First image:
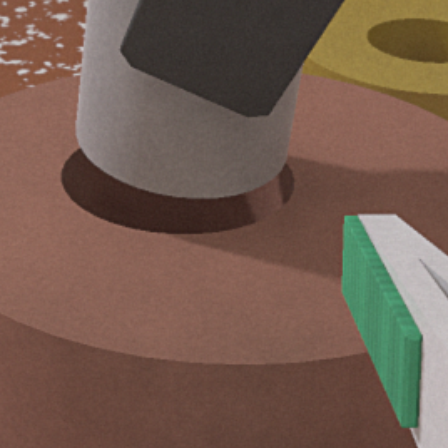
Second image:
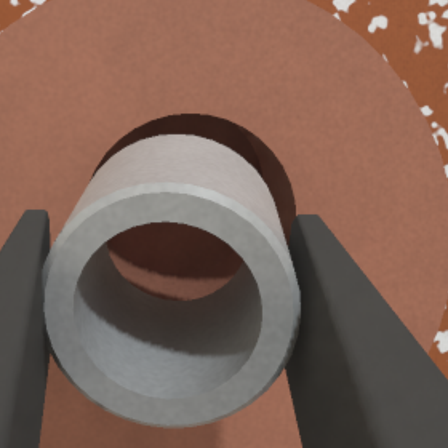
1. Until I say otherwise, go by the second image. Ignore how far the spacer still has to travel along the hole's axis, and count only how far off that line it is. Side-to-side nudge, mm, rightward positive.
2.1 mm
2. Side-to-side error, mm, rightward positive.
-2.1 mm
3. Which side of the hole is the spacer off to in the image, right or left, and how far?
Left, 2.1 mm
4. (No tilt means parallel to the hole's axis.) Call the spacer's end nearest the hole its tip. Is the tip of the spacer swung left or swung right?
It's swung right.
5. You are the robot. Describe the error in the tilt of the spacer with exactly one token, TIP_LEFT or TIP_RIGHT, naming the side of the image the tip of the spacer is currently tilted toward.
TIP_RIGHT
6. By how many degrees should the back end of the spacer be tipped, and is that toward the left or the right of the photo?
6°, toward the right.
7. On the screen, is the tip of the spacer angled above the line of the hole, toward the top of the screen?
Yes
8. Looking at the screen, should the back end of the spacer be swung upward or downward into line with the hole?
upward
